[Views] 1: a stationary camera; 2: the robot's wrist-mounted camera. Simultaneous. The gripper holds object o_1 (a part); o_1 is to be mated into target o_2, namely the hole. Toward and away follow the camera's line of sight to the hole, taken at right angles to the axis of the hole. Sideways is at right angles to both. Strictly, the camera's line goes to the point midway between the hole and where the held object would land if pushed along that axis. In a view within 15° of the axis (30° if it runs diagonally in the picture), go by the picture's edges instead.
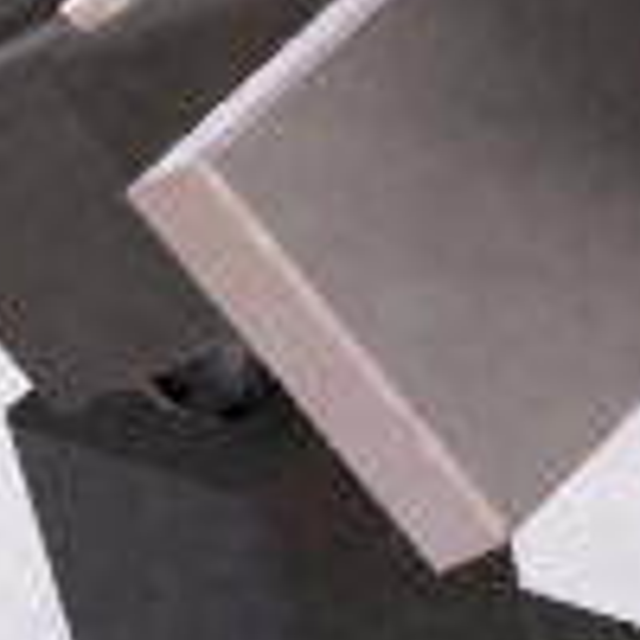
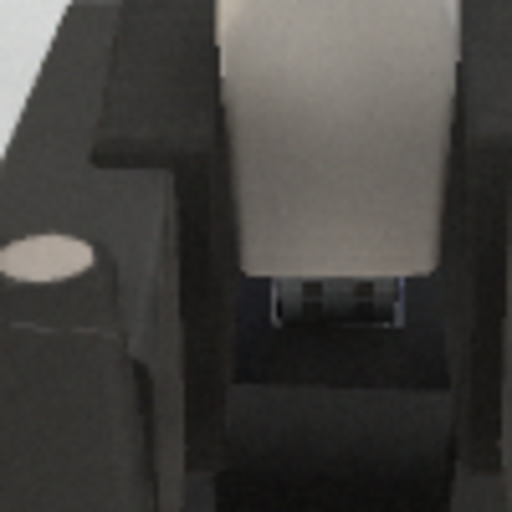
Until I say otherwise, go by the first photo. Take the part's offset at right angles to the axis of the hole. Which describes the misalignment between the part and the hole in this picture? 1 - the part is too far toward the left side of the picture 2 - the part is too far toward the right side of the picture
2

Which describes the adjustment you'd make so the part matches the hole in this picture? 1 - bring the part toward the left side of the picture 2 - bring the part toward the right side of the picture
1

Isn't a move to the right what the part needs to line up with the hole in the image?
No

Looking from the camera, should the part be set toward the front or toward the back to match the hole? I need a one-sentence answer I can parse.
It should be set toward the back.

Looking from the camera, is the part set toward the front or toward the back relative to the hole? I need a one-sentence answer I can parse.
It is set toward the front.

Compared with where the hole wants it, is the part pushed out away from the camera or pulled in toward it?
Pulled in
